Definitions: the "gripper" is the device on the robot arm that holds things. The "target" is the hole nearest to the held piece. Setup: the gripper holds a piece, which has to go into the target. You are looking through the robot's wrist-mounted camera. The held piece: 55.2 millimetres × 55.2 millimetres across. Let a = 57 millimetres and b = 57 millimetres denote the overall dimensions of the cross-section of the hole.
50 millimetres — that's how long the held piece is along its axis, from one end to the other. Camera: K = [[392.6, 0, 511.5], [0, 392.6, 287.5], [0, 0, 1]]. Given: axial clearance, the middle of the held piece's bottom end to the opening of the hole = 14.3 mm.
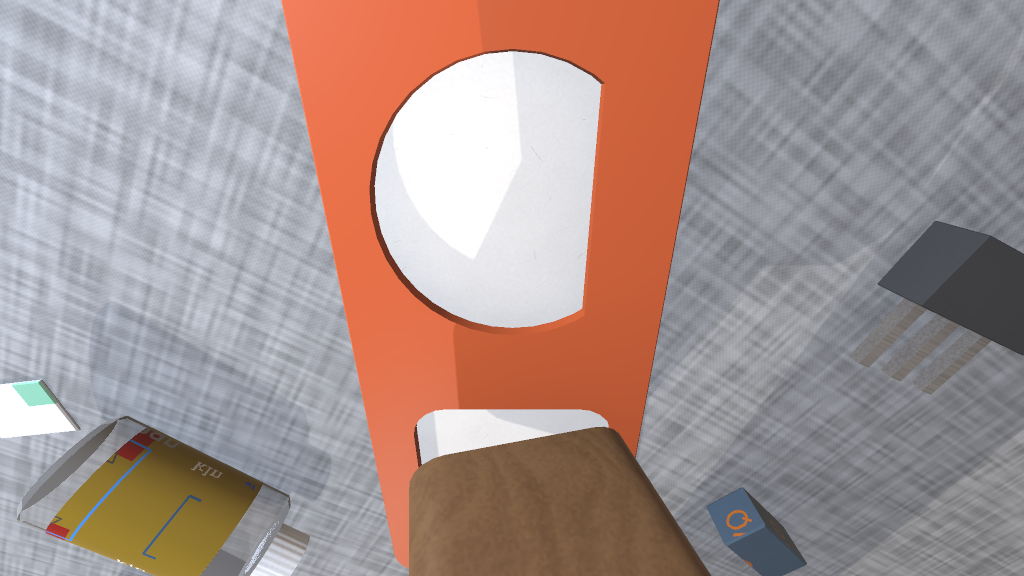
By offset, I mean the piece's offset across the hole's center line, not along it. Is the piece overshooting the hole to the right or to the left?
right

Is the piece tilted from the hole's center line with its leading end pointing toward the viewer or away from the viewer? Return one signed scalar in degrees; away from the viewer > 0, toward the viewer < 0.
0

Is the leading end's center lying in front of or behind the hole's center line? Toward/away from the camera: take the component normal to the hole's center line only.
In front

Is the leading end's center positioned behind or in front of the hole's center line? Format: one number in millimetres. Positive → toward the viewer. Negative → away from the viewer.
4.5

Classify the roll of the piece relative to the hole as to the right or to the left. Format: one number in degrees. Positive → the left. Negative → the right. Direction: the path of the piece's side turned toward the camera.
0

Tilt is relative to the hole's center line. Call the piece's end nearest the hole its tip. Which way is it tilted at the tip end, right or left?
left

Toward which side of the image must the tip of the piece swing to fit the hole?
Right
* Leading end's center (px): (521, 515)
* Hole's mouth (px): (512, 480)
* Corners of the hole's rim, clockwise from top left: (410, 409), (614, 409), (596, 539), (428, 539)
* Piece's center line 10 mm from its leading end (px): (531, 551)
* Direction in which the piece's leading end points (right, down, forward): [-0.23, -0.40, 0.88]
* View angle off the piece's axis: 56 degrees
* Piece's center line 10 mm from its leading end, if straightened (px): (521, 553)
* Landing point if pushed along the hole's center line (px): (520, 470)
